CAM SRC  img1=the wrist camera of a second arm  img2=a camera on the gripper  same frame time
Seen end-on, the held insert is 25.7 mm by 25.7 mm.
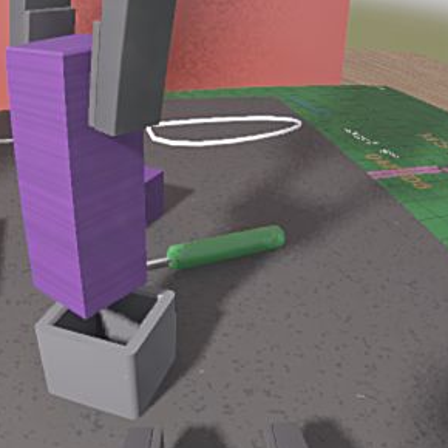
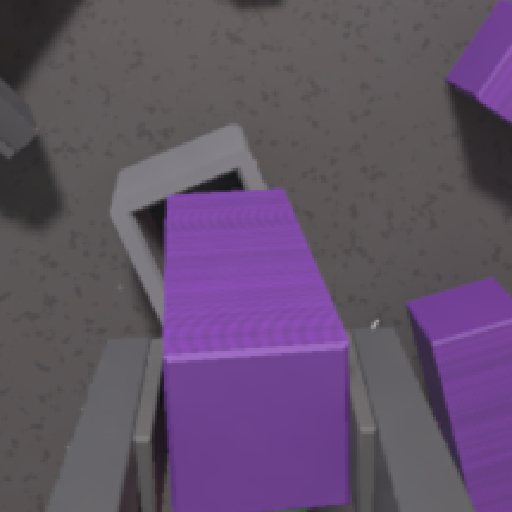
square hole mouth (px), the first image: (106, 309)
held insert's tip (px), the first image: (90, 286)
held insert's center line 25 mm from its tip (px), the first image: (83, 215)
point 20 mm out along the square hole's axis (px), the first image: (101, 256)
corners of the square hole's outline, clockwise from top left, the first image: (90, 280), (159, 296), (125, 343), (51, 323)
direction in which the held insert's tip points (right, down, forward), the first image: [-0.04, 0.82, 0.57]
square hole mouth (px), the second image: (207, 242)
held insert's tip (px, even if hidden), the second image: (227, 245)
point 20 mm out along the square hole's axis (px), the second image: (210, 275)
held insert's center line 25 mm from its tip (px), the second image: (235, 290)
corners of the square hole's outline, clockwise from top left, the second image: (132, 215), (237, 172), (279, 269), (177, 311)
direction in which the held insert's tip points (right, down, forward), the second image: [-0.09, -0.21, 0.97]
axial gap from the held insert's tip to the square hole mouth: 8 mm
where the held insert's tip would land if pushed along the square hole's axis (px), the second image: (225, 233)
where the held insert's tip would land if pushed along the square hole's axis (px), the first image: (92, 307)

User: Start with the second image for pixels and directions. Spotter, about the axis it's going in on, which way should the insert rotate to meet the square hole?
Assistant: Counterclockwise

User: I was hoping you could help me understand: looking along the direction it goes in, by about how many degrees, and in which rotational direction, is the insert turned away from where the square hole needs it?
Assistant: 20° clockwise

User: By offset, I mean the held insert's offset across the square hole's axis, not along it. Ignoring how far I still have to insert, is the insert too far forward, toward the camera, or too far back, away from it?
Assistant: It's too far forward.

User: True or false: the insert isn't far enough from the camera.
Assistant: True
